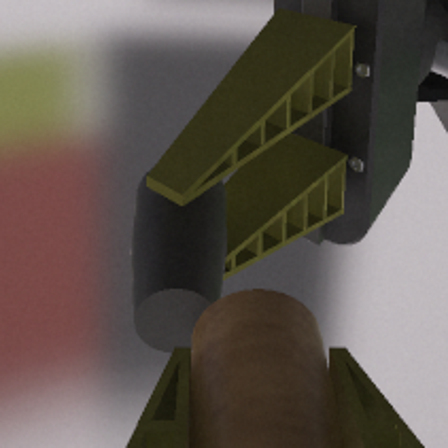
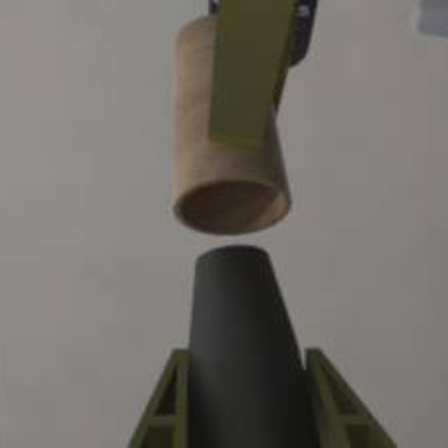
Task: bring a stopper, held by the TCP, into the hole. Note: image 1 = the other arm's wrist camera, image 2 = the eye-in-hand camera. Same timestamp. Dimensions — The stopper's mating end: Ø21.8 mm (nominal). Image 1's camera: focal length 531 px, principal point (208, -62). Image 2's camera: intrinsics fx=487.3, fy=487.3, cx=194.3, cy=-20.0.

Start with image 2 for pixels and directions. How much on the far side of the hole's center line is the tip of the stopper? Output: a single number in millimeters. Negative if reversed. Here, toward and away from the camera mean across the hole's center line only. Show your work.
Image 2: leading end at (232, 260), hole at (232, 208)
Image 1: leading end at (175, 321), hole at (256, 341)
Let g be the gap along the axis, d the offset away from image 2's camera, and s the offset to the right in image 2
s ≈ -1.1 mm
In image 2 it looks 10.4 mm out along the axis: 0.9 g + 0.44 d = 10.4
In image 1 it looks -15.5 mm across the axis (right is positive): -0.98 d + 0.17 s = -15.5
Solving: g = 3.9 mm, d = 15.6 mm
Answer: 15.6

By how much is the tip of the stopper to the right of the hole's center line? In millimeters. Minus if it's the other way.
-1.1

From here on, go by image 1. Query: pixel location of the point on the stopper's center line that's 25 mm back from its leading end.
(180, 222)

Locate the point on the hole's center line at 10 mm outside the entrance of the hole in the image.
(252, 295)

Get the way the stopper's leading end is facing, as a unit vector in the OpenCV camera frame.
[0.01, 0.27, -0.96]

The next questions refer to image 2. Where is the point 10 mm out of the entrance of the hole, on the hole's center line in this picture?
(237, 260)

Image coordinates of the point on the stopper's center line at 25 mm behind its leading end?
(249, 408)

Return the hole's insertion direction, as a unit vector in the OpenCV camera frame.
[-0.03, -0.62, 0.78]

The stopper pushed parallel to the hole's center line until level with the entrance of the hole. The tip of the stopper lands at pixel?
(230, 242)

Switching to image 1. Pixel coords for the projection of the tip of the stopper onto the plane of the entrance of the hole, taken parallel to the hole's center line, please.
(174, 340)
